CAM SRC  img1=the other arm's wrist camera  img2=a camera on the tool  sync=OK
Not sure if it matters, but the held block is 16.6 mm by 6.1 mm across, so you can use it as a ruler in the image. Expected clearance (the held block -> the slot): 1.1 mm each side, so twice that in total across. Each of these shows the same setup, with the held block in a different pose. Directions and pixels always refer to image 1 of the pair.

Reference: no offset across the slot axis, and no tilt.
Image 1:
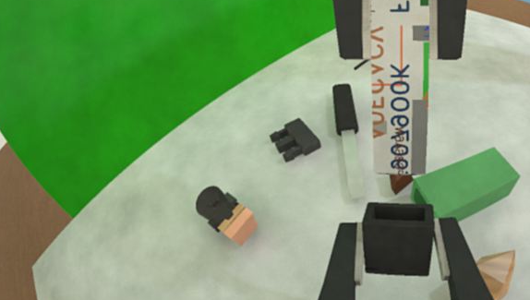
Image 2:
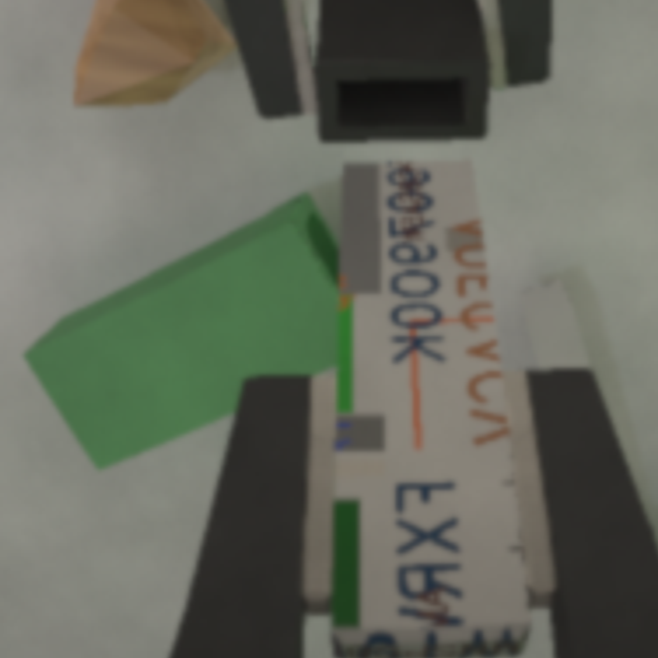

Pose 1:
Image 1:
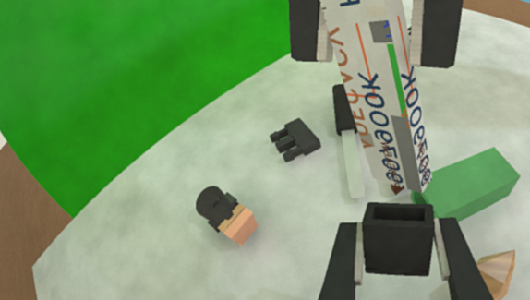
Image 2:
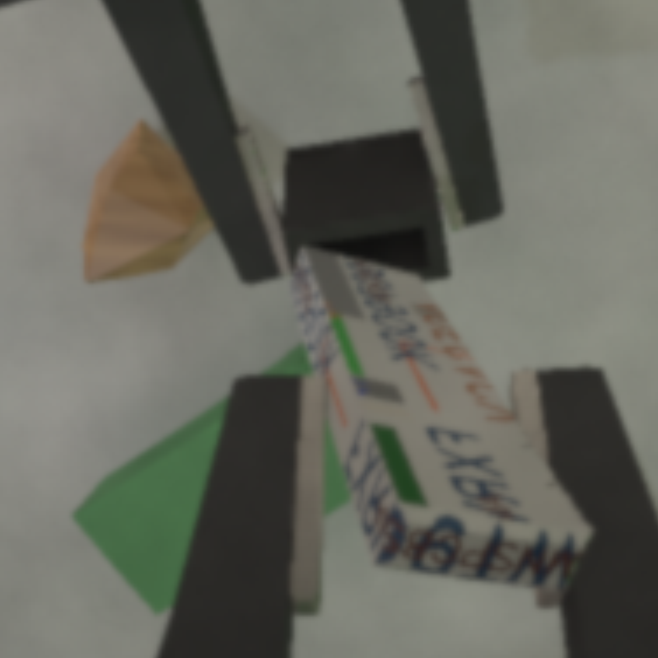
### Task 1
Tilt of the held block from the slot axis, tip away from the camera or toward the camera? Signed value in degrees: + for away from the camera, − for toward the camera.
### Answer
16
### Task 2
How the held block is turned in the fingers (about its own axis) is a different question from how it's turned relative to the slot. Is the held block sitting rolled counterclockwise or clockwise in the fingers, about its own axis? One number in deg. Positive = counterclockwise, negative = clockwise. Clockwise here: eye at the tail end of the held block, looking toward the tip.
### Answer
-19
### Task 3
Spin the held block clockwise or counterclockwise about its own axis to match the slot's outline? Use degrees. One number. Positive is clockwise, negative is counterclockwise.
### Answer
-29
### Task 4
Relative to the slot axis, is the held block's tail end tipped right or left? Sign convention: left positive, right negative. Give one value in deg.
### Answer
10
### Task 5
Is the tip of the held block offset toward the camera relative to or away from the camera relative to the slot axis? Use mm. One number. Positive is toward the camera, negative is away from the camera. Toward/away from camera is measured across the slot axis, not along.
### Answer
10.7
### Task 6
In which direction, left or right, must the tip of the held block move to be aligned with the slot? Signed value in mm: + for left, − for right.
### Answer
0.8
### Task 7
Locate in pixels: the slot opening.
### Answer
(399, 213)
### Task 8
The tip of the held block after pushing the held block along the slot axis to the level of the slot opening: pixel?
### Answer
(401, 232)

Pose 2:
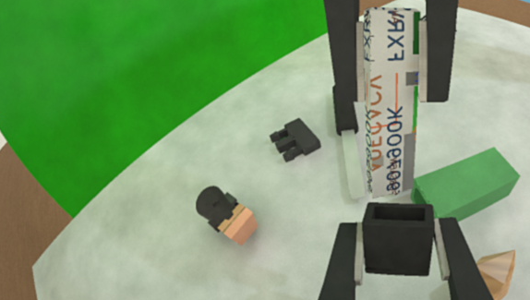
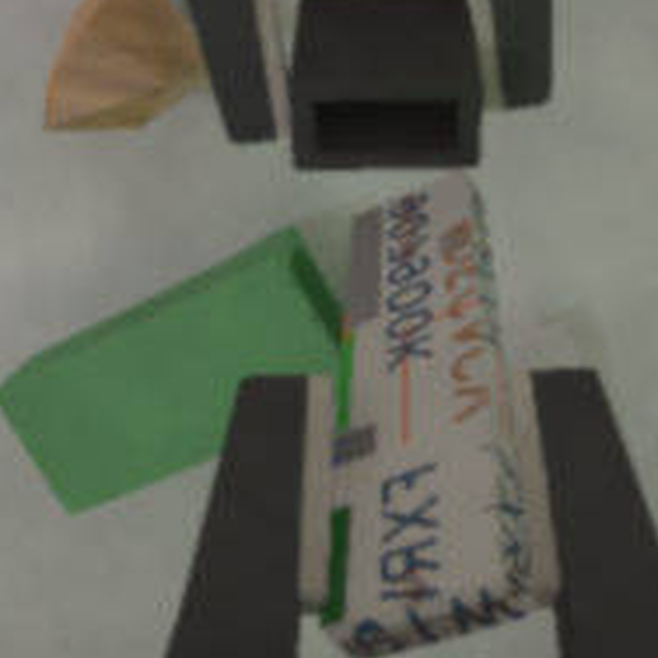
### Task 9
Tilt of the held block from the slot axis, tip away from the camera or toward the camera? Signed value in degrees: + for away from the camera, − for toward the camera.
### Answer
6
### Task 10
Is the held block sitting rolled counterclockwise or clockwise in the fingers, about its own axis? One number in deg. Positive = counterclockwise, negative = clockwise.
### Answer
27
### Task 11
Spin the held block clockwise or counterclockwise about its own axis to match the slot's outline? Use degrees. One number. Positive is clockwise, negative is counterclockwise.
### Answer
28
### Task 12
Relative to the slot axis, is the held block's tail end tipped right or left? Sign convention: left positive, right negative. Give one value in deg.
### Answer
-1
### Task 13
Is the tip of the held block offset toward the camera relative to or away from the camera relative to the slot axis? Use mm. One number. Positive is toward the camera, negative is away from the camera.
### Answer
-11.0
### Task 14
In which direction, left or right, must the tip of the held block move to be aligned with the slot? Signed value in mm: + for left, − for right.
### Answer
-3.5
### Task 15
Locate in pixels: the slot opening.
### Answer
(399, 213)
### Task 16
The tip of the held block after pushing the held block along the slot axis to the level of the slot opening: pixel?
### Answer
(390, 197)

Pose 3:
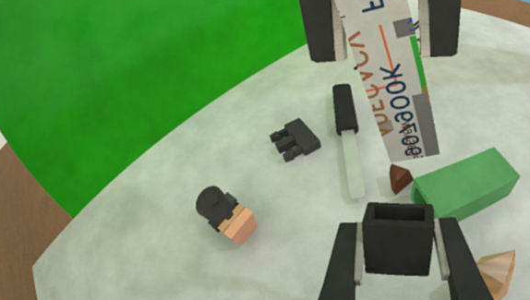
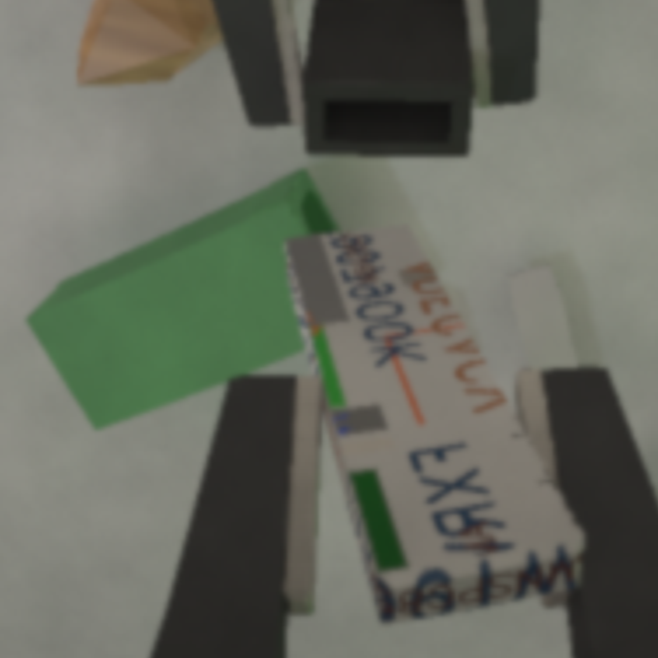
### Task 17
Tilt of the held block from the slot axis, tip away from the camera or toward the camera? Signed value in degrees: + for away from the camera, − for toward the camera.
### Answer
22
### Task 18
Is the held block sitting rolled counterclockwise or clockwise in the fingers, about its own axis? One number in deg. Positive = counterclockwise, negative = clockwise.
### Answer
2
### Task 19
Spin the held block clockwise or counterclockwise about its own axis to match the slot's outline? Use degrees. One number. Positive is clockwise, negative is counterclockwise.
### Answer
1
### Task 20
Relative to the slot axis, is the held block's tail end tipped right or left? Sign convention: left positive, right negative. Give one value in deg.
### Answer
12
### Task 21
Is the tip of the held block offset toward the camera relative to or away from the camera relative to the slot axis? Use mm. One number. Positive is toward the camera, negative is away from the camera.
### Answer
-4.6
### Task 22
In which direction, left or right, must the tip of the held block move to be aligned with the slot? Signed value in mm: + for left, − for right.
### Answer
5.0
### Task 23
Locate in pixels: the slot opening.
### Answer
(399, 213)
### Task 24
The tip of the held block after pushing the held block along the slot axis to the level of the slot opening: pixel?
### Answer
(413, 206)

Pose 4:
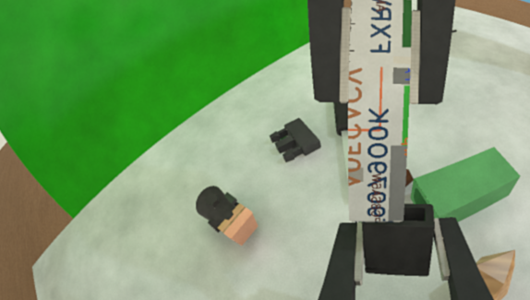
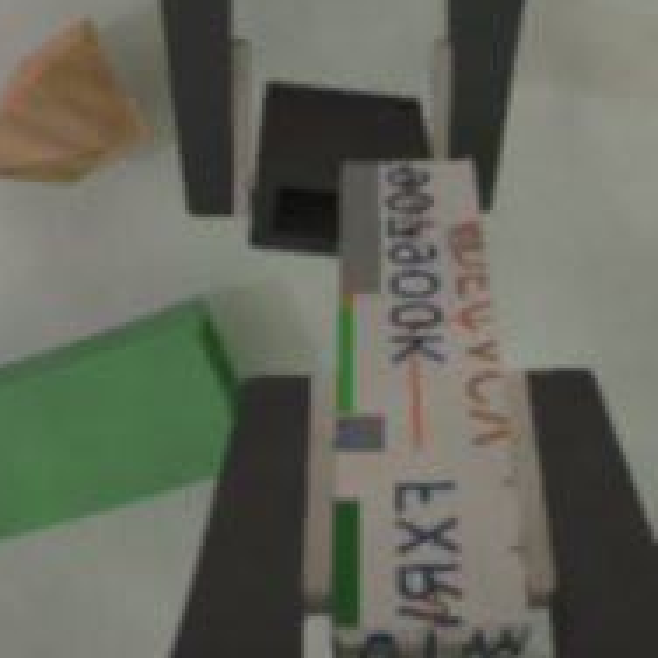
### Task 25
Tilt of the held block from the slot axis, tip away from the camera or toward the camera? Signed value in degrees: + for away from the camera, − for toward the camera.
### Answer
-7
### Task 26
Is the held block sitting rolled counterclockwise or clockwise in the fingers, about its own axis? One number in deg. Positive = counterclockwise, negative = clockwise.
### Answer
0
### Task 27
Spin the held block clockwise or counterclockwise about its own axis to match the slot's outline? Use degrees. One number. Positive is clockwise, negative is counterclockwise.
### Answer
10
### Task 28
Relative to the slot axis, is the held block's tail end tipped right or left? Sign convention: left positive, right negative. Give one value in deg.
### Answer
-2
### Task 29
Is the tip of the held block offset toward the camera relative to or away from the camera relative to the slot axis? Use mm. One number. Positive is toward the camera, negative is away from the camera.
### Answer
10.3
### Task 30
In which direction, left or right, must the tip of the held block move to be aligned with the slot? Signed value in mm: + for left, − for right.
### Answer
-7.8
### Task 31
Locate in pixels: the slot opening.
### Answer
(399, 213)
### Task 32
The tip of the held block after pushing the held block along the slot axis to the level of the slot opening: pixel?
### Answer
(376, 231)

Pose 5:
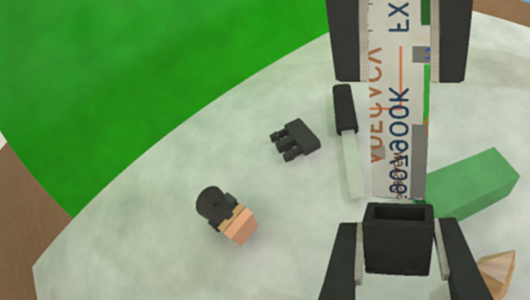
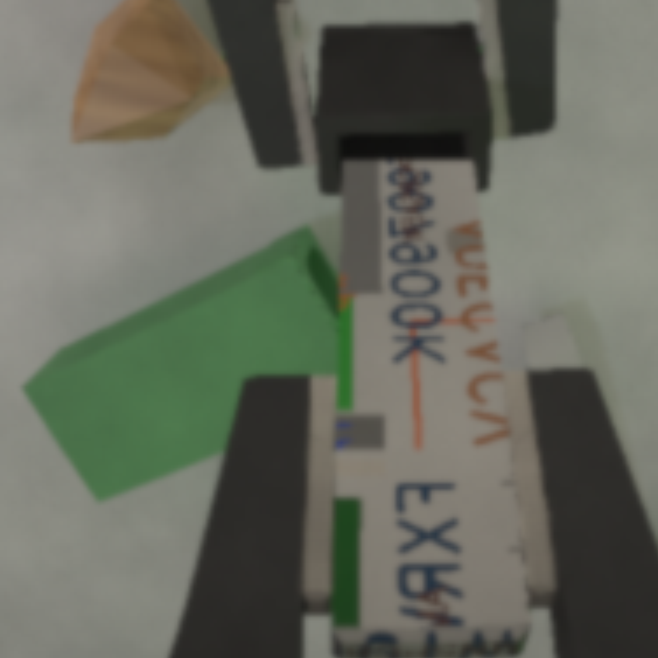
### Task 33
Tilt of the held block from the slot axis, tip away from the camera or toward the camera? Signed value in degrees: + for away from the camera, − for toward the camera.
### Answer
0
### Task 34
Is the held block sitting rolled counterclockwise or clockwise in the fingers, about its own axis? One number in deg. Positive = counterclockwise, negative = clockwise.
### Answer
-1
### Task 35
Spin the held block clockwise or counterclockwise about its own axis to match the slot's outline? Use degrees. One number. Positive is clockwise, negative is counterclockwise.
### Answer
-1
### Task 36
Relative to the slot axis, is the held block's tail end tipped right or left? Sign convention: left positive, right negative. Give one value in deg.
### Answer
0
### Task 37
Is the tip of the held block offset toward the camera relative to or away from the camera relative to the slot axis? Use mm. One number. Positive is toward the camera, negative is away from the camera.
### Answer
5.0
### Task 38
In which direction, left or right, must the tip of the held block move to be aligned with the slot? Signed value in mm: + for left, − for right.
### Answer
-0.2
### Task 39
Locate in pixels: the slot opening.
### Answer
(399, 213)
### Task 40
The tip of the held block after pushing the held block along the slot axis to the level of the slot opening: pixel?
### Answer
(398, 221)
